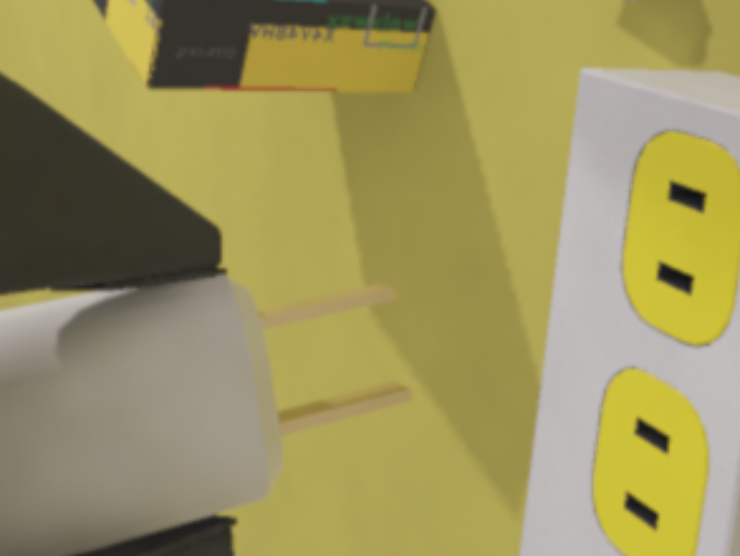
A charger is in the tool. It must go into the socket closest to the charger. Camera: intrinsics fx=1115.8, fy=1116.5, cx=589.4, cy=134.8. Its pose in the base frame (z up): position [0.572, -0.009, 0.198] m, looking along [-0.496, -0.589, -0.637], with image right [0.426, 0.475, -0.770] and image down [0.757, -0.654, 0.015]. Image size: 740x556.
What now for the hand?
Tilt the charger's tail end 5.6 degrees up in the image and 13.6 degrees closer to the camera, pivoting on its tip. Twist it 15.8 degrees clockwise, as seen from its tail end. Move the charger 9 mm up in the image and 6 mm closer to the camera. Then slide it straight in.

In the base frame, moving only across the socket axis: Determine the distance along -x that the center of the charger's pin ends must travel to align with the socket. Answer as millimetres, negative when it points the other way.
+5

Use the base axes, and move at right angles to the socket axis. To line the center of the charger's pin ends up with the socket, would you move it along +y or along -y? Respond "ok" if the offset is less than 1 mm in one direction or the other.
+y

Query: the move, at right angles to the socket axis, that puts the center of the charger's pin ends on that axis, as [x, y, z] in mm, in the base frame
[-4.9, 9.3, 0.0]

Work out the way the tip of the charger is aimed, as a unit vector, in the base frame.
[0.03, 0.25, -0.97]

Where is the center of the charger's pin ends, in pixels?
[397, 340]

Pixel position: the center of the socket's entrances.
[680, 237]

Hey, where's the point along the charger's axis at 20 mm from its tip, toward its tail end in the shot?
[235, 380]

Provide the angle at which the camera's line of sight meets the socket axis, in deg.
46.1

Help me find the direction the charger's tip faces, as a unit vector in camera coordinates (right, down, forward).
[0.88, -0.15, 0.45]

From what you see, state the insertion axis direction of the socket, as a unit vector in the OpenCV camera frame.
[0.77, -0.02, 0.64]

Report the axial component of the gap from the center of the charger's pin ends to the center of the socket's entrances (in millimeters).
46

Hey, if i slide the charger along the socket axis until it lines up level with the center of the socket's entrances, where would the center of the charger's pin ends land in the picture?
[663, 300]

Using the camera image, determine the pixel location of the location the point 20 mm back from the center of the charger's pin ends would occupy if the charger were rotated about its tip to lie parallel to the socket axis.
[244, 363]

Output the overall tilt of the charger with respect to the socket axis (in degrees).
14.7
